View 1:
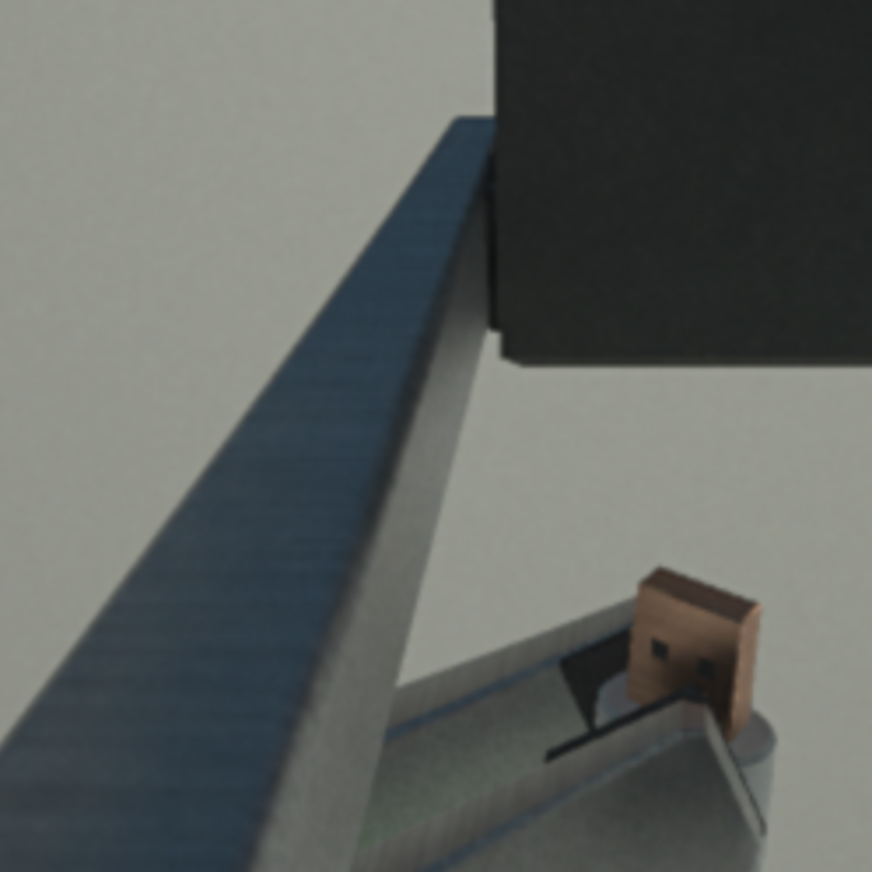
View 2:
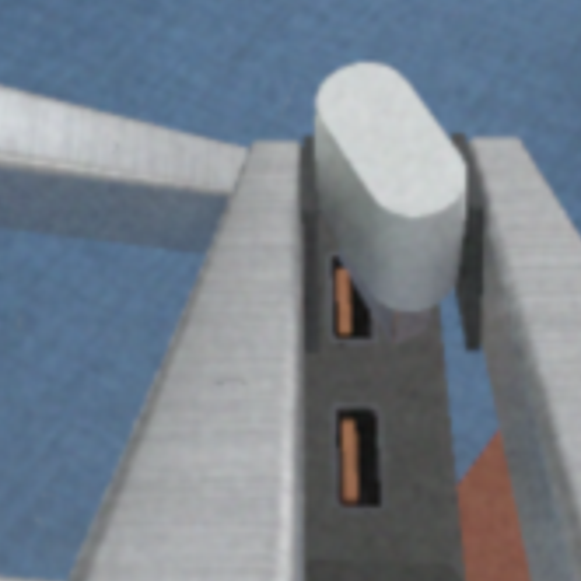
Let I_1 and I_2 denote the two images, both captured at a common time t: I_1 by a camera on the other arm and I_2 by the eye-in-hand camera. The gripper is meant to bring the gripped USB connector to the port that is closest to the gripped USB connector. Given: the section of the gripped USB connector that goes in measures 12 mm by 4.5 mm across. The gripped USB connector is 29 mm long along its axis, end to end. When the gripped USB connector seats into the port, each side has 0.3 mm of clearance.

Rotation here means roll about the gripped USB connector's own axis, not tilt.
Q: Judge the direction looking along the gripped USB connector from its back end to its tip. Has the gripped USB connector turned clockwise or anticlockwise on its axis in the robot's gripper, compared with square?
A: Anticlockwise

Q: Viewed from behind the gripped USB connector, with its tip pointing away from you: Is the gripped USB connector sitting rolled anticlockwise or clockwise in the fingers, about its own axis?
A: Anticlockwise

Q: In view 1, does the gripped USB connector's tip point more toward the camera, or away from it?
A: Toward
